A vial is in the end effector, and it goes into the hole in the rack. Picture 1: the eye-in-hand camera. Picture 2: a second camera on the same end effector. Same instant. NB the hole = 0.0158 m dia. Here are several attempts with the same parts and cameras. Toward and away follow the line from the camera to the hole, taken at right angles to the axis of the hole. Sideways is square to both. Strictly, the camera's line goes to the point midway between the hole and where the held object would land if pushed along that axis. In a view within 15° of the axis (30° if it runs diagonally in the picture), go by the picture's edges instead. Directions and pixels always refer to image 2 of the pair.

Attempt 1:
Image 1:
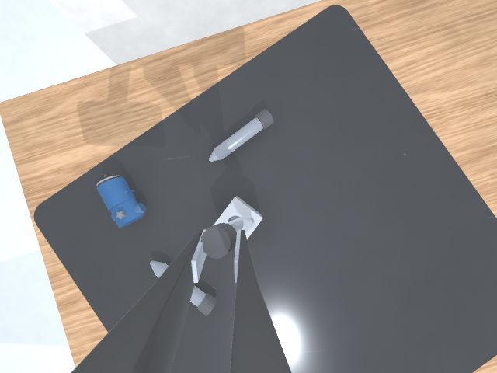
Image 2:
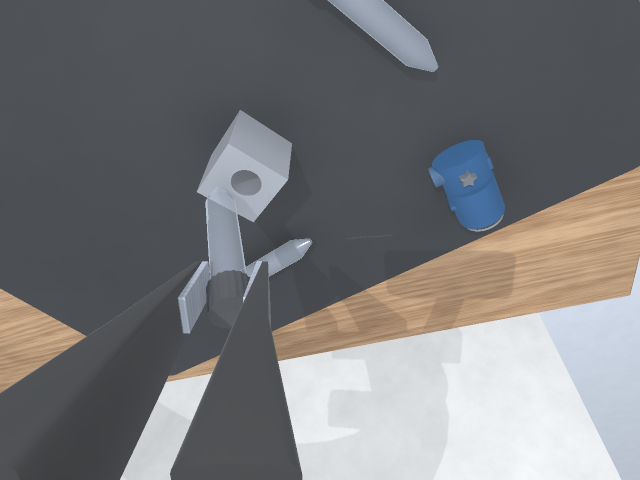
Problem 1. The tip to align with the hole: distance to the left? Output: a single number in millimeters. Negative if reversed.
-12
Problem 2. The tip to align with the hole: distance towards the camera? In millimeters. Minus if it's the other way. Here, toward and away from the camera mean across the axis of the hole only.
+8
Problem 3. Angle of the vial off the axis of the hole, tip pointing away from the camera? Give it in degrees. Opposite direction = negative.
+5
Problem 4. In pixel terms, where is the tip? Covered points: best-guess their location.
[219, 189]
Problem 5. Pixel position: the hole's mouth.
[246, 183]
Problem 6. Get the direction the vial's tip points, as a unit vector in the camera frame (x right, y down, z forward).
[-0.24, -0.64, 0.73]
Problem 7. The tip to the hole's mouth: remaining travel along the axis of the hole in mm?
1 mm

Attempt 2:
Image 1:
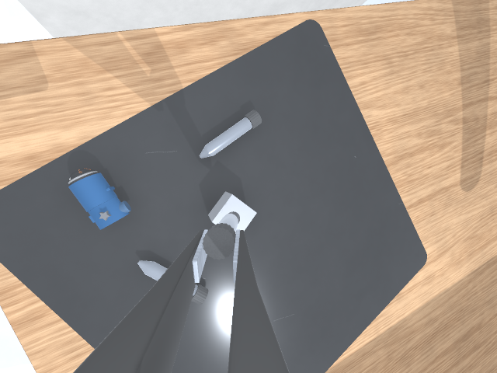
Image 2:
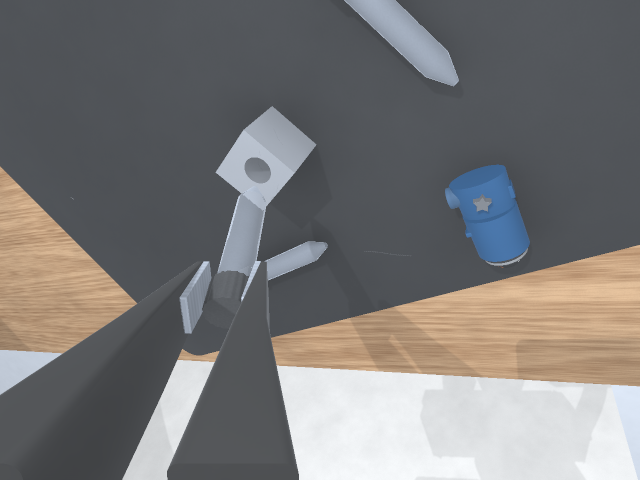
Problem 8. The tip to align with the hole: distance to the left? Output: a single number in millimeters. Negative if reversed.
+6
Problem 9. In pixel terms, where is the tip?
[255, 189]
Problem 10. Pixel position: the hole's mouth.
[257, 170]
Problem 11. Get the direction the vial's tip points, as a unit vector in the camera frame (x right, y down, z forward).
[0.00, -0.64, 0.76]
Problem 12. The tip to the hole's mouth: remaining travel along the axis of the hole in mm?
14 mm

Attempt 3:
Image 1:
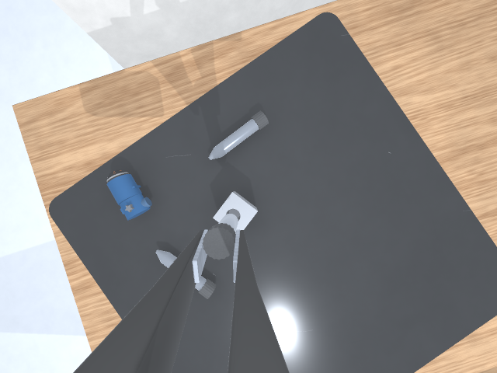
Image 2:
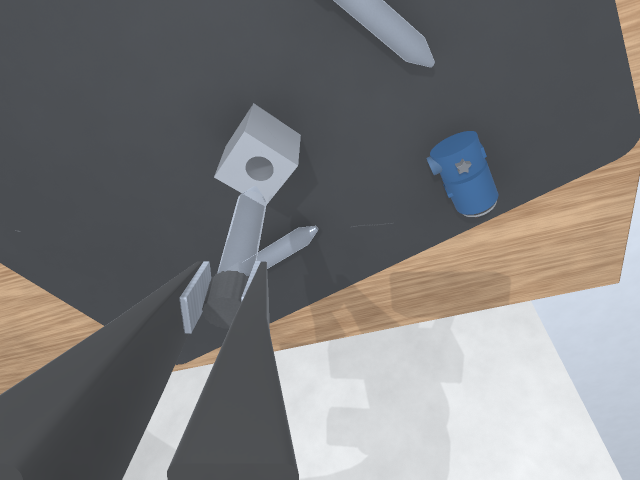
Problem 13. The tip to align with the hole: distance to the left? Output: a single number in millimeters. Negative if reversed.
0
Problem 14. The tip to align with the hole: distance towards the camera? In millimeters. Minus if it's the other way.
0
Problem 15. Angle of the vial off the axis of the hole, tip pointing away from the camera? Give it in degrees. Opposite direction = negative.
0
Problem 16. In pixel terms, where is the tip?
[255, 189]
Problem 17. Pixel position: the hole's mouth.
[259, 168]
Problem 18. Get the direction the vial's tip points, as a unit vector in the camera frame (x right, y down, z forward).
[0.00, -0.64, 0.76]
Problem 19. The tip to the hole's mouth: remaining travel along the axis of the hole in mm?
20 mm
